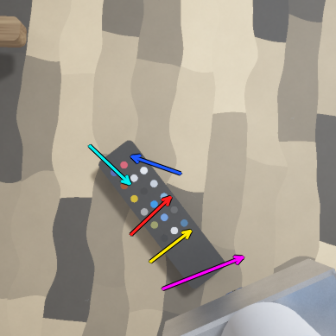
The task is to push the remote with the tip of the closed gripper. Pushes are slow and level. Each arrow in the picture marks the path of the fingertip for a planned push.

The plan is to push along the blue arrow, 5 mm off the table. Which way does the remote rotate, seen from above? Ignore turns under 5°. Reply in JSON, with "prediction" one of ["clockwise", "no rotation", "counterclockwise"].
{"prediction": "counterclockwise"}
